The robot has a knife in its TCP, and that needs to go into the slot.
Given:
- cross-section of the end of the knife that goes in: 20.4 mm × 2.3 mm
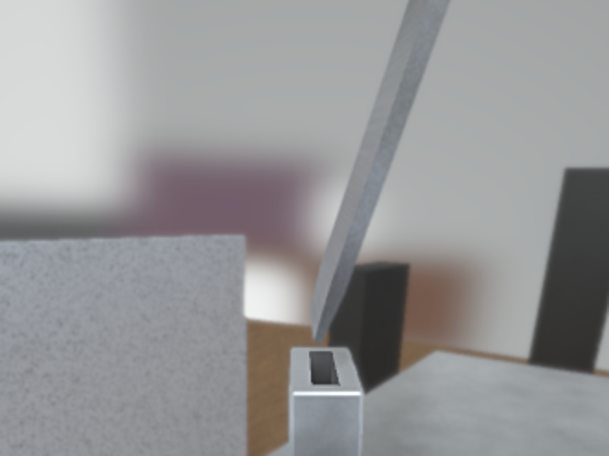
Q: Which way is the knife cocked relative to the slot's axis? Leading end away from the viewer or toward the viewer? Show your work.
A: If it were straight, the knife would be seen about 79° from end-on
It's seen about 75° from end-on
Its back end leans 79 - 75 = 4° toward the viewer, so its leading end points away from the viewer
=> Away
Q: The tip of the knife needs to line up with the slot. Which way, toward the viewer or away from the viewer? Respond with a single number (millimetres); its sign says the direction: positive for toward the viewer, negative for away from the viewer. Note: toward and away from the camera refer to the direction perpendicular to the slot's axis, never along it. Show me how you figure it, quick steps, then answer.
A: Leading end at (314, 325), slot at (322, 366)
Gap along the axis ≈ 9.5 mm
Pushed straight in, it lands at (314, 381)
Its miss has a component of 15.1 px toward the viewer
Scale that way ≈ 1.63 px/mm
Offset = 15.1 / 1.63 = 9.3 mm
=> -9.3
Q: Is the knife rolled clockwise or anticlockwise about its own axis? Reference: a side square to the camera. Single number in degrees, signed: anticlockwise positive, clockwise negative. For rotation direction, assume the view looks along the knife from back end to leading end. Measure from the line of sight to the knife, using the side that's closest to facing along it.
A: 8
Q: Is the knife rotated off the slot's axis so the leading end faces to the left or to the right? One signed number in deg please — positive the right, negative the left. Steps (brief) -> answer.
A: Leading end at (314, 325)
30 mm back along its center line: (385, 121)
If it were straight, that would be at (317, 110)
The difference has a component of 67.0 px to the right
At about 7.25 px/mm, that's 67.0 / 7.25 = 9.2 mm
Its back end leans asin(9.2 / 30) = 18° that way, so its leading end points to the left
=> -18
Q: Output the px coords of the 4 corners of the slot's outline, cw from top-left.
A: (309, 351), (332, 351), (339, 385), (311, 385)
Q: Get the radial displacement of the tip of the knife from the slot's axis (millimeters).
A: 9.4 mm
